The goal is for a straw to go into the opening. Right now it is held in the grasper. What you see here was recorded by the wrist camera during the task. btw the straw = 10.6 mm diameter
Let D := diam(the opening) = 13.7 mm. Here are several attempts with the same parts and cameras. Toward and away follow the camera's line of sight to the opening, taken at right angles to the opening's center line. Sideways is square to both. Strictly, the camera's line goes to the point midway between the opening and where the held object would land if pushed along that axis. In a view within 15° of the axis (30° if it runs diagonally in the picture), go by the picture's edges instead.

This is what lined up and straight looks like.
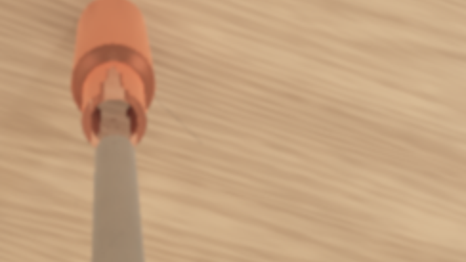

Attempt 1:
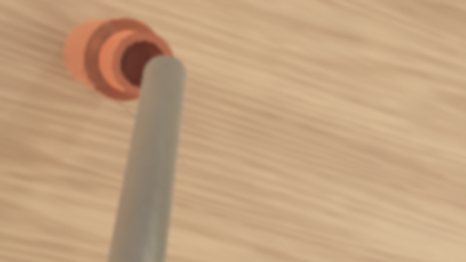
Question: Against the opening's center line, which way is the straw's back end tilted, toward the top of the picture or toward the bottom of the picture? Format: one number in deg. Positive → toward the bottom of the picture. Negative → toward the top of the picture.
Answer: 25

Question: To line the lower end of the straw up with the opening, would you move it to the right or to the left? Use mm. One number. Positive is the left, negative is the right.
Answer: -2
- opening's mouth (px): [143, 64]

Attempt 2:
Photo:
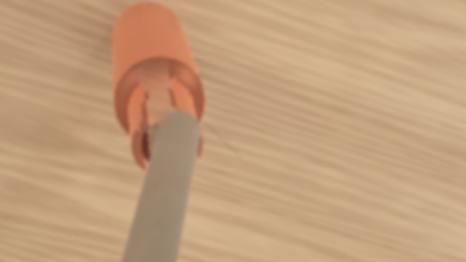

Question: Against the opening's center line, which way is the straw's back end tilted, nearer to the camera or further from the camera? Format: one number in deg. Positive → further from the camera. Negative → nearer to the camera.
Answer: 2

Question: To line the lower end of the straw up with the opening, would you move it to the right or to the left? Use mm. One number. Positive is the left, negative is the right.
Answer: 4
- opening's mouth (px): [167, 144]

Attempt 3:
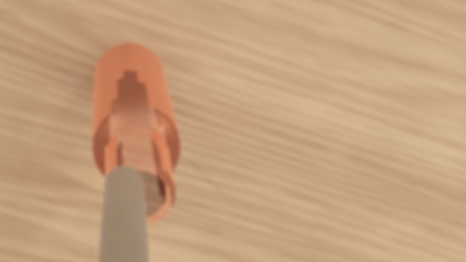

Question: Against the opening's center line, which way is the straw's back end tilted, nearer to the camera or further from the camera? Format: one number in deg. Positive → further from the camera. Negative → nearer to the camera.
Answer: -5

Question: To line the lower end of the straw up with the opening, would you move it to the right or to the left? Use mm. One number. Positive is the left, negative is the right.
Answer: -4
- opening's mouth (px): [141, 194]

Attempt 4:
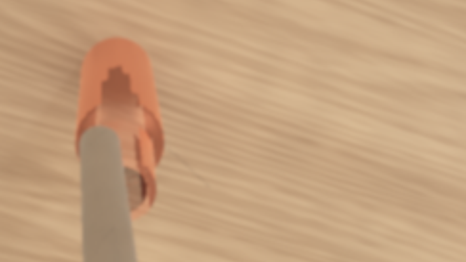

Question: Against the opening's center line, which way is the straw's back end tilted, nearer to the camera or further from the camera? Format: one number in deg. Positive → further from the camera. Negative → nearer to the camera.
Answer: 1

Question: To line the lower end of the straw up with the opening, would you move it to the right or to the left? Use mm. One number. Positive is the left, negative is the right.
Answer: -6
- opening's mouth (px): [121, 190]

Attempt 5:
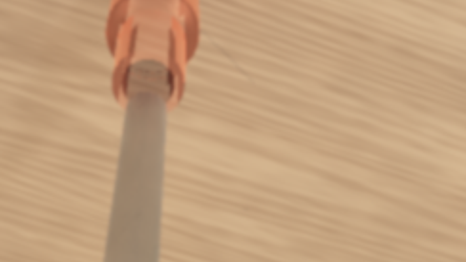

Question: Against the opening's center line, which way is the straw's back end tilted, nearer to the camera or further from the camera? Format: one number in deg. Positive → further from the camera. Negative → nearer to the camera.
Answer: 0
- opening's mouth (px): [148, 84]

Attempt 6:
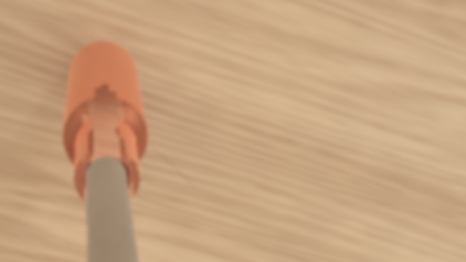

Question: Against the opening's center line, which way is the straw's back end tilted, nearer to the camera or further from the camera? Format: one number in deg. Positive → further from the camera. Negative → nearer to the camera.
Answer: -2

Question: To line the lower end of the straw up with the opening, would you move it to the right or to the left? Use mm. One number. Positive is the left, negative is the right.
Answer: 0
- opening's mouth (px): [107, 179]

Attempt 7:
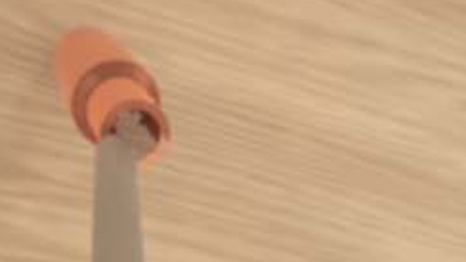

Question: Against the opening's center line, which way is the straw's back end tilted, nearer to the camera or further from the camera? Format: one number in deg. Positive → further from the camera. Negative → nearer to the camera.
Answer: 1

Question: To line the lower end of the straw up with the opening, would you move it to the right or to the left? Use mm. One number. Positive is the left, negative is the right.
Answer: -7
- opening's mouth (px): [135, 134]
